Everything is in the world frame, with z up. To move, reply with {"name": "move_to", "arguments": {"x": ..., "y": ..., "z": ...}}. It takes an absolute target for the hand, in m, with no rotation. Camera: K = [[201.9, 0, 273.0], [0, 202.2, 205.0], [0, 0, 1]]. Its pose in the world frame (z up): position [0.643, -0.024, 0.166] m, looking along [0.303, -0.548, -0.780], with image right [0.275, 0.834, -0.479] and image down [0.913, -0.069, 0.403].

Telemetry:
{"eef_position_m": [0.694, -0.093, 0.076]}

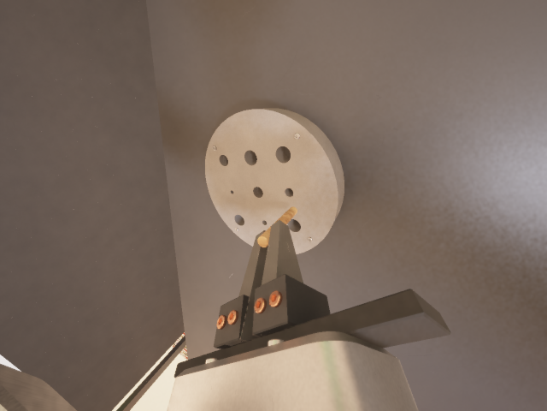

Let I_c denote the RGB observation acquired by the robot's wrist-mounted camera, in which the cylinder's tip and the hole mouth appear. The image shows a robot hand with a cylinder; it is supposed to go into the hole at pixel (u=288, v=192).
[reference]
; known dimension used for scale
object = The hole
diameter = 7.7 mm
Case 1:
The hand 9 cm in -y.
{"name": "move_to", "arguments": {"x": 0.694, "y": -0.183, "z": 0.076}}
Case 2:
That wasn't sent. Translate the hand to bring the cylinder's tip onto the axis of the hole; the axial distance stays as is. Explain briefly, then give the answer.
Now at [0.694, -0.093, 0.076]
Move by [-0.012, -0.006, 0.000]
x: 0.694 - 0.012 = 0.682
y: -0.093 - 0.006 = -0.099
z: 0.076 + 0.000 = 0.076
So: {"name": "move_to", "arguments": {"x": 0.682, "y": -0.099, "z": 0.076}}
